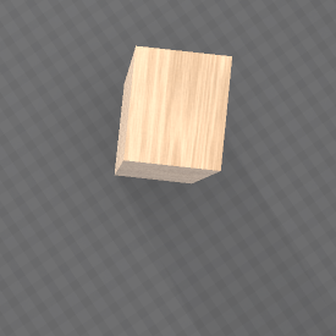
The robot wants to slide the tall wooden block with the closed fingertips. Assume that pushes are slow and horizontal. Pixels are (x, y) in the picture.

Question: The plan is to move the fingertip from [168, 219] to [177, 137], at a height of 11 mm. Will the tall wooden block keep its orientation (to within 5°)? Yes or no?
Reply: No
